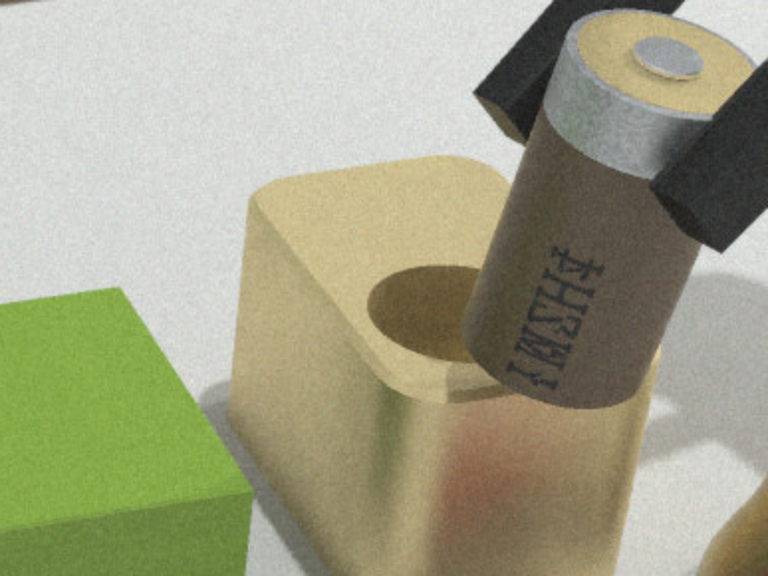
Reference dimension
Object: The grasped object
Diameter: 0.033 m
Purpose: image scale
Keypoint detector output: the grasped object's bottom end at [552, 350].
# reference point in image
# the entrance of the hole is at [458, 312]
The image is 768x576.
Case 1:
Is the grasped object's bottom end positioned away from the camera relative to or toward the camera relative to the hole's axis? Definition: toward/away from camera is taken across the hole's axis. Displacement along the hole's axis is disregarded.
toward

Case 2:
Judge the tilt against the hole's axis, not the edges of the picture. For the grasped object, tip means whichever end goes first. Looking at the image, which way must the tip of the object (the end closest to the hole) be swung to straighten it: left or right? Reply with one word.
right

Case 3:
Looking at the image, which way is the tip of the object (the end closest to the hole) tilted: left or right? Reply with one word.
left

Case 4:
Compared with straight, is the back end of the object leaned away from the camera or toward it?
Toward the camera

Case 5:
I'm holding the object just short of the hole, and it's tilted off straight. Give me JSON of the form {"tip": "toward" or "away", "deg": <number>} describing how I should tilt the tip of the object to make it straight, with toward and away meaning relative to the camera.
{"tip": "toward", "deg": 2}
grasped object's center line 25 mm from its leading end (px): [596, 238]
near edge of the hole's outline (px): [449, 361]
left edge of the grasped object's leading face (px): [461, 324]
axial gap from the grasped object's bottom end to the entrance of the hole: 9 mm
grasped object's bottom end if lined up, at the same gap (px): [465, 272]
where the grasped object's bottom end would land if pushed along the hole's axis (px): [544, 391]
